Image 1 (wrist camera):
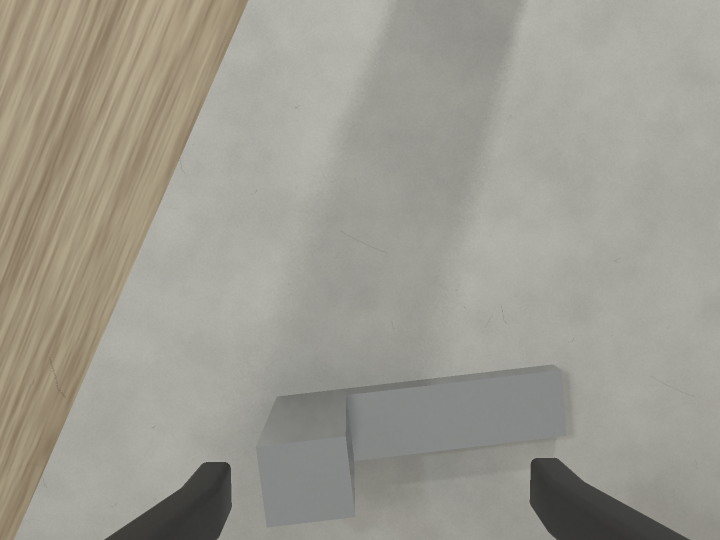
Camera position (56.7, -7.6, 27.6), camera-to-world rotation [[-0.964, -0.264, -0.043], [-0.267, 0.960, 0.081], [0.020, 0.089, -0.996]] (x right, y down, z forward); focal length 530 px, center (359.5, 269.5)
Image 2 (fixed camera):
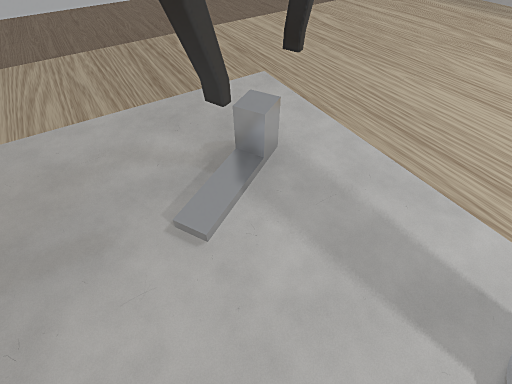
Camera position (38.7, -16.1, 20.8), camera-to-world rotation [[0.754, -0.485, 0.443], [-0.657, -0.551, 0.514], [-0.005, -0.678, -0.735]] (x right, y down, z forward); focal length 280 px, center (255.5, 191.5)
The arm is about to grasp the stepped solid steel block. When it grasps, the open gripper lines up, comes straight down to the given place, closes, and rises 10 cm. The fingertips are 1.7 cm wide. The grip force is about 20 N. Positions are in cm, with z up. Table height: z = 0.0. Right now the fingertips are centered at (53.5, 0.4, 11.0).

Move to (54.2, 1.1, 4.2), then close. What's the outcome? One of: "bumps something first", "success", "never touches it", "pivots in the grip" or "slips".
success
